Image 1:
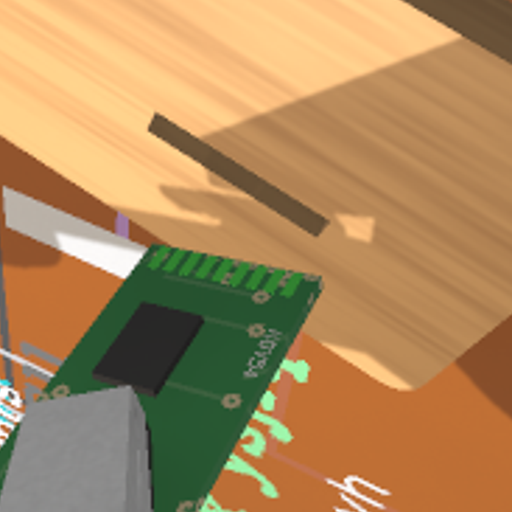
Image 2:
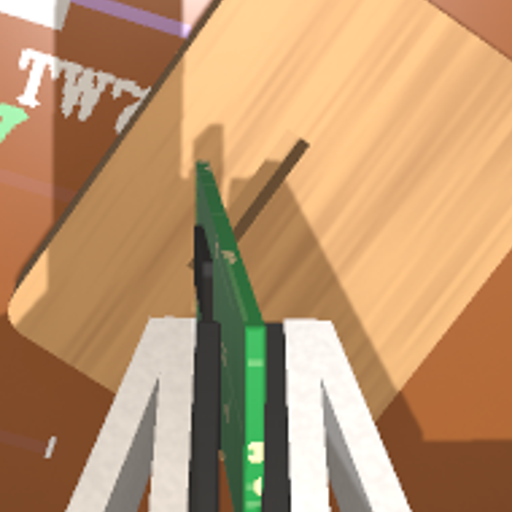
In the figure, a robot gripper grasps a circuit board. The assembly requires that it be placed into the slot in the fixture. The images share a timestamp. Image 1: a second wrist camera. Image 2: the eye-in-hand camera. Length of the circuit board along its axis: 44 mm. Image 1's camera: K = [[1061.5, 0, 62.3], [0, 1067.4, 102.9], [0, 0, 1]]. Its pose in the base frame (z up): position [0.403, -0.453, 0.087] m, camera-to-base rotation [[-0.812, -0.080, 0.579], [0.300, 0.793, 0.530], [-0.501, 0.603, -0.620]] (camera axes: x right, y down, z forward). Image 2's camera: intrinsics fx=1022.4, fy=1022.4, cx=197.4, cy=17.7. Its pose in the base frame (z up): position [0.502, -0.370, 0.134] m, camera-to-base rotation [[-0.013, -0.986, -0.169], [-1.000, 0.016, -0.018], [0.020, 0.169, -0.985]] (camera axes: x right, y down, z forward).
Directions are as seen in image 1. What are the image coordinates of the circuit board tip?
(234, 263)

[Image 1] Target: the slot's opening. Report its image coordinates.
(236, 174)

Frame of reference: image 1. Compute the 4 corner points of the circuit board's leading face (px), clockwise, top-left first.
(153, 241), (322, 275), (324, 286), (156, 252)

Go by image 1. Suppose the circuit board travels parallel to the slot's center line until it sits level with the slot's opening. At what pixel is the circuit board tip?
(260, 217)

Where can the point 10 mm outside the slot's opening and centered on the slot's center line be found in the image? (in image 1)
(198, 235)

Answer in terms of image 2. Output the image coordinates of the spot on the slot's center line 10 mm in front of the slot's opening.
(253, 235)

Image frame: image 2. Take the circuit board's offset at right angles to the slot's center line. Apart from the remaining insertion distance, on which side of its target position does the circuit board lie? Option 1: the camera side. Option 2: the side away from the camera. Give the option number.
2

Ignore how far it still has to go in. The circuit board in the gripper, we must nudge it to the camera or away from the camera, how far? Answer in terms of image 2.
To the camera, 1 mm.

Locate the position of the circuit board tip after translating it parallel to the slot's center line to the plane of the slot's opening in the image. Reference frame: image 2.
(200, 218)

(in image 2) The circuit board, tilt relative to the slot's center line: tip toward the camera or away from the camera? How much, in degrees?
0 degrees

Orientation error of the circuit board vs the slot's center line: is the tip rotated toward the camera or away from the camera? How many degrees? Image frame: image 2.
0 degrees

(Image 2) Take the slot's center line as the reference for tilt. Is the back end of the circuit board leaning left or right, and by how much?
Right, 4°

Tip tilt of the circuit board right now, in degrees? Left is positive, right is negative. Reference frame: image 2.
+4°

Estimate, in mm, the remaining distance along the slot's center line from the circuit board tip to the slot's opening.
7 mm

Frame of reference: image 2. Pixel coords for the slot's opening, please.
(248, 205)

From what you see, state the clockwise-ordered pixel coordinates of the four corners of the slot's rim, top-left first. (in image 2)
(287, 128), (310, 144), (209, 280), (186, 265)

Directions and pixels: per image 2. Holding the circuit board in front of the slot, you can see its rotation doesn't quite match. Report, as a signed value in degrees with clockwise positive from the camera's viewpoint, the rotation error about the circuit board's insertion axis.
-35 degrees

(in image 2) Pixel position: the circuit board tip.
(201, 240)

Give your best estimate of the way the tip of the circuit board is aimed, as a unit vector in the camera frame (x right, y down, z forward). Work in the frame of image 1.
[0.53, -0.54, 0.65]

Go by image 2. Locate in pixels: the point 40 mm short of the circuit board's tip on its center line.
(247, 419)

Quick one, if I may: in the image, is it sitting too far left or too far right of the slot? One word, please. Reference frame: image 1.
right

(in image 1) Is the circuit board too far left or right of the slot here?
right
